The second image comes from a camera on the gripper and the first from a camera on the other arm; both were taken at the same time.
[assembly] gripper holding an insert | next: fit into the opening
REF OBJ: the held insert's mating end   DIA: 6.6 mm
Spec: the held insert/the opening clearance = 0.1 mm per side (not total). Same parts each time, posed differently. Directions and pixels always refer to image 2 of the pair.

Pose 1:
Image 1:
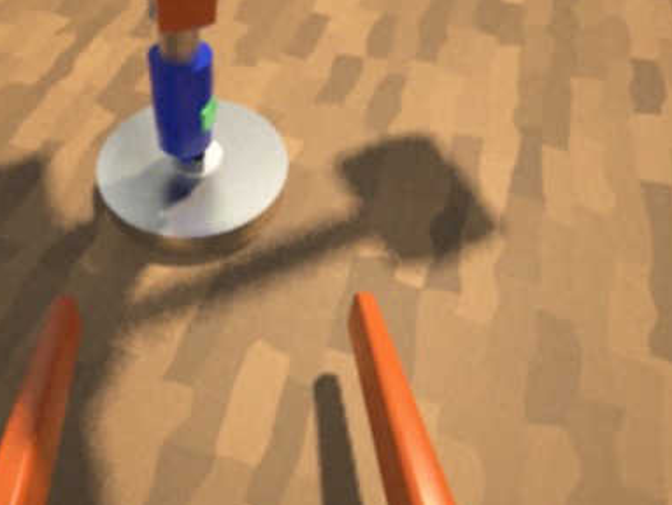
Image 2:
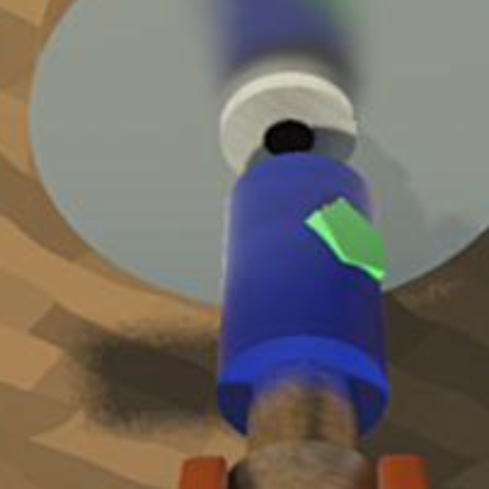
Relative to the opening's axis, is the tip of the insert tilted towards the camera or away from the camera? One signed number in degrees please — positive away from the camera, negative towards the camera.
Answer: 4

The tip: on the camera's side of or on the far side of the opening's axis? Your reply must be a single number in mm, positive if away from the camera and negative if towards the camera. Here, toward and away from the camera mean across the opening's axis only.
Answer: 4.3
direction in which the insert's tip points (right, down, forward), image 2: [-0.01, -0.69, 0.72]
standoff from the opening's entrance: 0.8 mm

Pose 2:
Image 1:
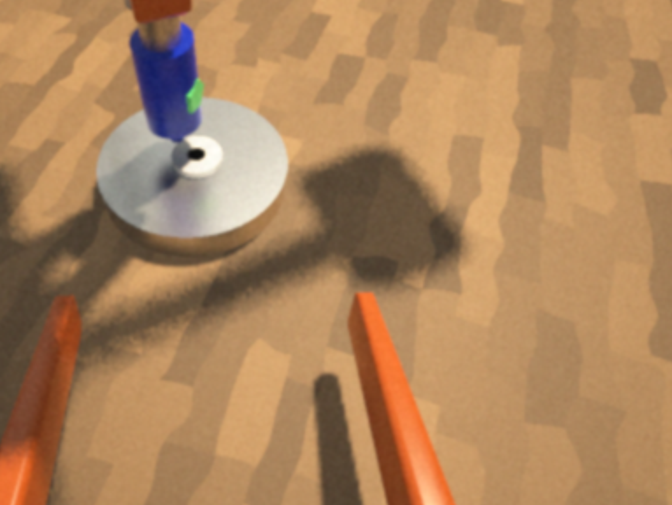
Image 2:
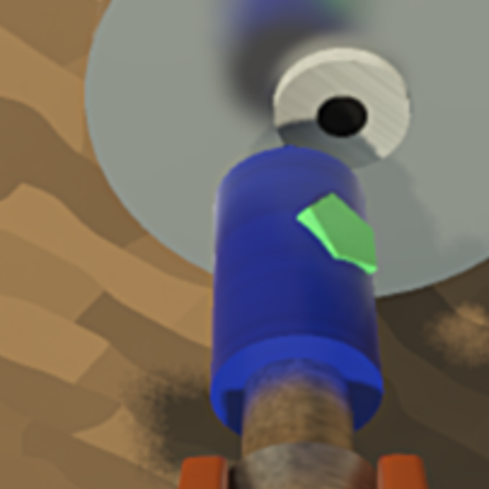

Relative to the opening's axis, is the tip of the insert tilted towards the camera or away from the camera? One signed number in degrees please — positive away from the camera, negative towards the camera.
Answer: -1

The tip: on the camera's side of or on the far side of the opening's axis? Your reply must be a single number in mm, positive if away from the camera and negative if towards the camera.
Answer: 4.5
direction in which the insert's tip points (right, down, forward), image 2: [-0.04, -0.71, 0.70]
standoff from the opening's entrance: 3.0 mm

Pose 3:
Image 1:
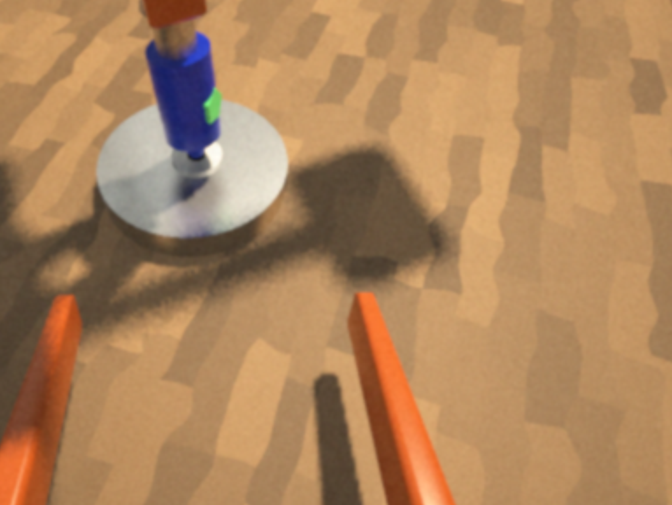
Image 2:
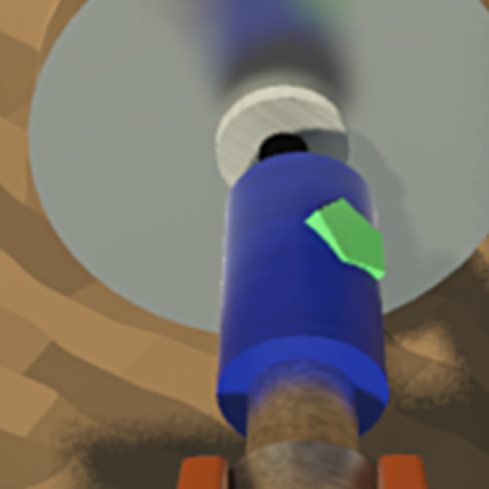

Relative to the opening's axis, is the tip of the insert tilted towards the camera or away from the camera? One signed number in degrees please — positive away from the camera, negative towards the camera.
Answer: -2

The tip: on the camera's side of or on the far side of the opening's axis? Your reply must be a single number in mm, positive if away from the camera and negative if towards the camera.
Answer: 0.6
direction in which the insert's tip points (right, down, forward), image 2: [-0.01, -0.69, 0.72]
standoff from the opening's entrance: 2.8 mm

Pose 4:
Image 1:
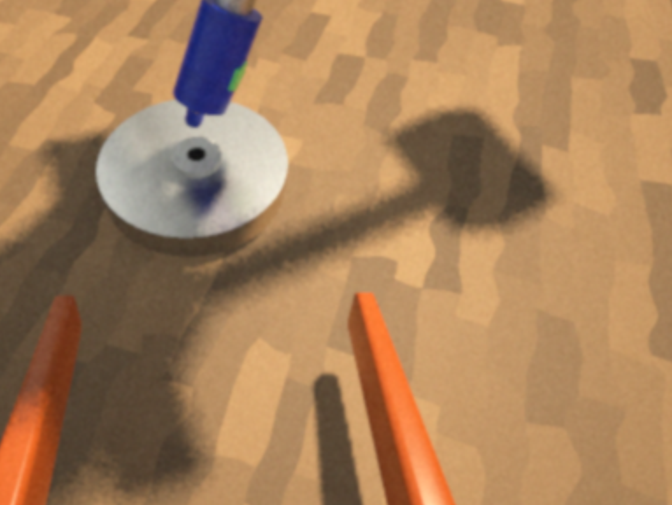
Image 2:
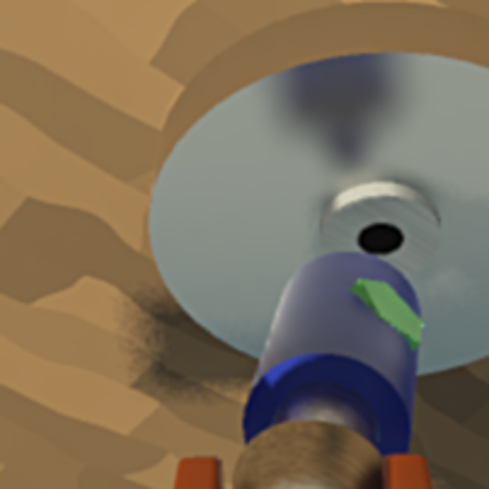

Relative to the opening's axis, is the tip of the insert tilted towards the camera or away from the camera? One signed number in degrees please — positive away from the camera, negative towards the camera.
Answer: 25

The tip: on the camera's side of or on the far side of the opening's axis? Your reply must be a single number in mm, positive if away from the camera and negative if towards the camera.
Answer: -0.6
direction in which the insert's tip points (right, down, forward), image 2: [0.11, -0.39, 0.92]
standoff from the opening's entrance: 10.5 mm
